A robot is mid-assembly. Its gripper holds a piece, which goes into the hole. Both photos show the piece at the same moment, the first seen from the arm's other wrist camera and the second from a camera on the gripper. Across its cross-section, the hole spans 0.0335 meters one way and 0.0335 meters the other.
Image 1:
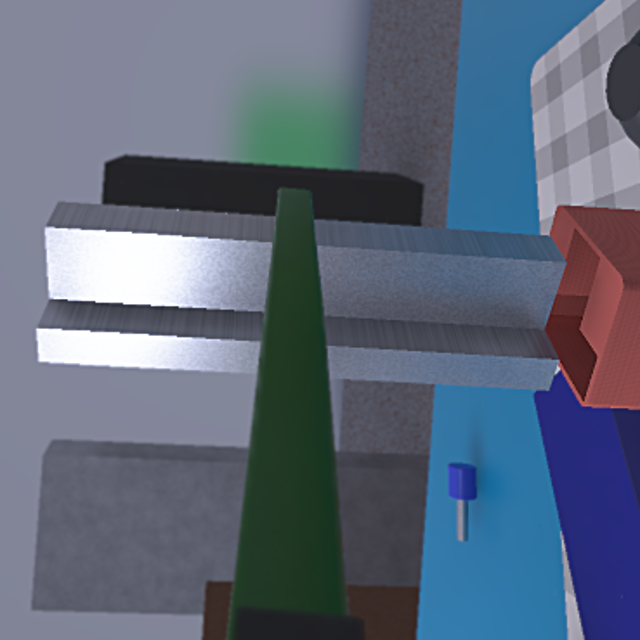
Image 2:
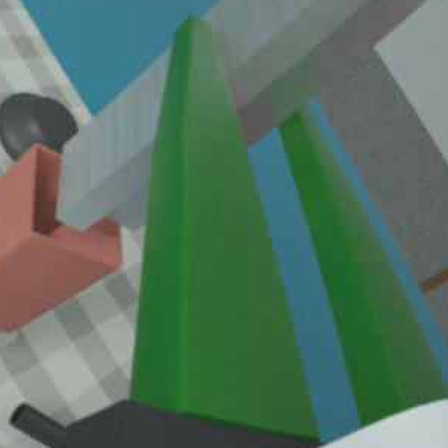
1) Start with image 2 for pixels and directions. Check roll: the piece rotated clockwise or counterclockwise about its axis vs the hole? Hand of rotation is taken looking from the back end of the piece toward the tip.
Clockwise
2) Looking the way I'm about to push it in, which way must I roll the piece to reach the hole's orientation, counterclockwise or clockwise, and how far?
Counterclockwise, 5°.
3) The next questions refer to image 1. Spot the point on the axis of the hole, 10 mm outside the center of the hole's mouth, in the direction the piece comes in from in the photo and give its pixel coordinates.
[531, 297]
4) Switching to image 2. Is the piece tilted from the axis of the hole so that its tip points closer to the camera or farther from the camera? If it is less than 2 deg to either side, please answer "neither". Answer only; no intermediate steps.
neither
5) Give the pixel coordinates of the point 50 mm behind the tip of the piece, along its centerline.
[211, 109]
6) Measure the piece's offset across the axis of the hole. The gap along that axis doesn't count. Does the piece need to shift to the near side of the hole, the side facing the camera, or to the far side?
far
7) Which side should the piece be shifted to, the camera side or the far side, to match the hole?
The far side, 0.8 mm.
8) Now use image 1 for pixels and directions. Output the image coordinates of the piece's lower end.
[542, 298]
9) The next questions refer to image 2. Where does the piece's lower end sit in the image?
[98, 200]
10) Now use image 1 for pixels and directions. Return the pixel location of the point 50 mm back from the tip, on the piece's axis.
[339, 285]
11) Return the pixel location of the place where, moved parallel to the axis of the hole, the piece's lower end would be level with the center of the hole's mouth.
[576, 300]
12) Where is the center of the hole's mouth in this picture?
[570, 299]
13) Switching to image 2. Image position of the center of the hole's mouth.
[77, 205]
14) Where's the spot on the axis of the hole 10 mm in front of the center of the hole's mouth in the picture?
[96, 190]
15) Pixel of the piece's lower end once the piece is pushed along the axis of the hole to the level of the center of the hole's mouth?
[81, 213]
